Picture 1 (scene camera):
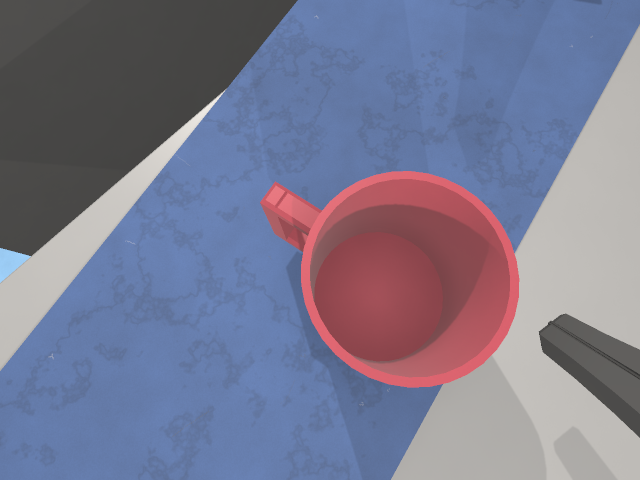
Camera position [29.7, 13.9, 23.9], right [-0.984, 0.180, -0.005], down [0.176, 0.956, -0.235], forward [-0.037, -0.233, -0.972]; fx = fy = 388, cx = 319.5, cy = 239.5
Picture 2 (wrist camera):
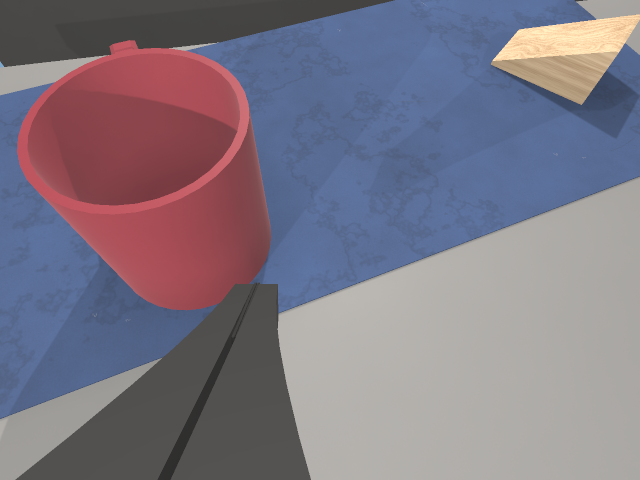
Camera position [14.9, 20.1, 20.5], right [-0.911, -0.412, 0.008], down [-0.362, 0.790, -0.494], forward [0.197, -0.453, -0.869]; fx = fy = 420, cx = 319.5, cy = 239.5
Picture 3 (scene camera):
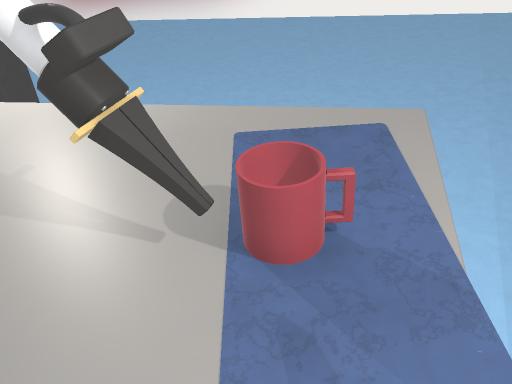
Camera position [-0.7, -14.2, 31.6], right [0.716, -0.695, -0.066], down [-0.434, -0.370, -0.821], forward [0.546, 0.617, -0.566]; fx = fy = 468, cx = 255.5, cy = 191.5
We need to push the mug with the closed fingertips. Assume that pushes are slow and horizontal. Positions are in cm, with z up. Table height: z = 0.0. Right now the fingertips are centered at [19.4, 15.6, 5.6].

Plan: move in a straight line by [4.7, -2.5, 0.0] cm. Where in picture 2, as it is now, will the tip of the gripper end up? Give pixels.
[189, 206]

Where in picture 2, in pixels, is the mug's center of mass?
[173, 190]

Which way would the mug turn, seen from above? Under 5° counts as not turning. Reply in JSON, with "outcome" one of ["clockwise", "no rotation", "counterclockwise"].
{"outcome": "no rotation"}
